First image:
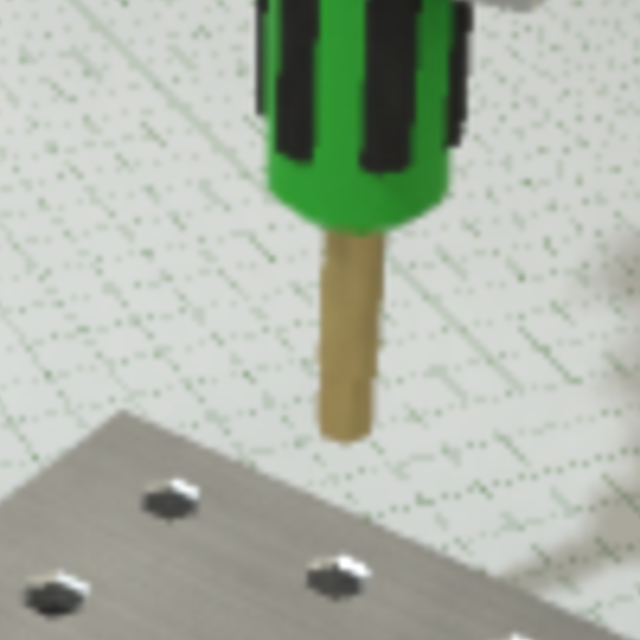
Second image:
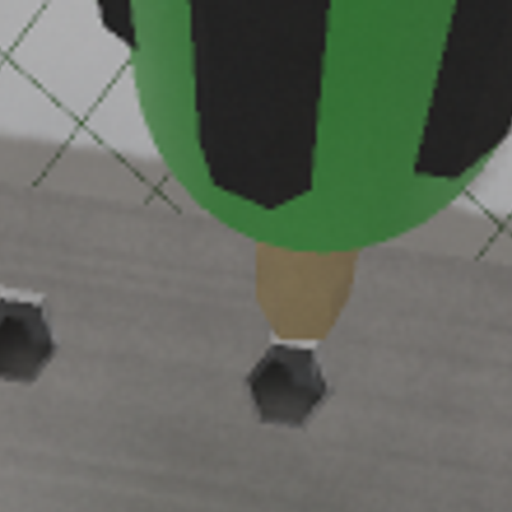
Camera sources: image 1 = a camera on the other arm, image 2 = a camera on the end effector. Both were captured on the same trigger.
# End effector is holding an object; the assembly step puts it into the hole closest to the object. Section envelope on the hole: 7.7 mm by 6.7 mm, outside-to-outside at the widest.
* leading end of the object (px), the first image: [344, 429]
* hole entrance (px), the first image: [337, 577]
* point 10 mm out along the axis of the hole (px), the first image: [345, 516]
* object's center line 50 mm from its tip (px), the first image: [362, 58]
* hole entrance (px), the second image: [287, 380]
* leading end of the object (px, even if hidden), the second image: [302, 298]
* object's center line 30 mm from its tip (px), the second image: [325, 86]
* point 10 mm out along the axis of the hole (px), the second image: [295, 336]
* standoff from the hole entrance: 25.1 mm
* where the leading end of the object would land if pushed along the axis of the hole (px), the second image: [280, 416]
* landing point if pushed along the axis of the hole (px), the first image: [323, 590]
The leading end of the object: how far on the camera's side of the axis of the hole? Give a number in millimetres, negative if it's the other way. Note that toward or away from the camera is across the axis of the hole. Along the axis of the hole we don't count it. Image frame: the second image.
3.2
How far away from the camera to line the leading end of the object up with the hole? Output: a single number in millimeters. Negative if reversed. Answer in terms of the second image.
3.2
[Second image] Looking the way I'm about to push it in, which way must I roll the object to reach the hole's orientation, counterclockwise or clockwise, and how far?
Clockwise, 9°.
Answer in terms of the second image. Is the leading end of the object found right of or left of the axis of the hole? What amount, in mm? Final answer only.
0.0 mm
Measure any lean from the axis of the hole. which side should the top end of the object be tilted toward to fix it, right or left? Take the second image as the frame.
right
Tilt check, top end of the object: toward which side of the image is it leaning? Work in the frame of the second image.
Left
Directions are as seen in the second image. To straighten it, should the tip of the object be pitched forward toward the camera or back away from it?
The tip should be pitched forward toward the camera.
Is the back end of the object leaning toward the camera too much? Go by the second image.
Yes
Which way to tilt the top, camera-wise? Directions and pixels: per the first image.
Away from the camera.
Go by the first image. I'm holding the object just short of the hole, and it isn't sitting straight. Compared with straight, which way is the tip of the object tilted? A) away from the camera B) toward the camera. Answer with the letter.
A
